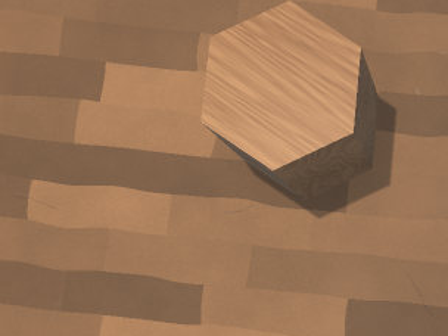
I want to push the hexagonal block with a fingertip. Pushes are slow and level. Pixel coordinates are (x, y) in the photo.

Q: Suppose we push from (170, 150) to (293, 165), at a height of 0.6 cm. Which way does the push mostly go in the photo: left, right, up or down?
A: right

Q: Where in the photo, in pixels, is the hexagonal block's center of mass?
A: (297, 108)

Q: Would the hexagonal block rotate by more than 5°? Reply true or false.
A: true
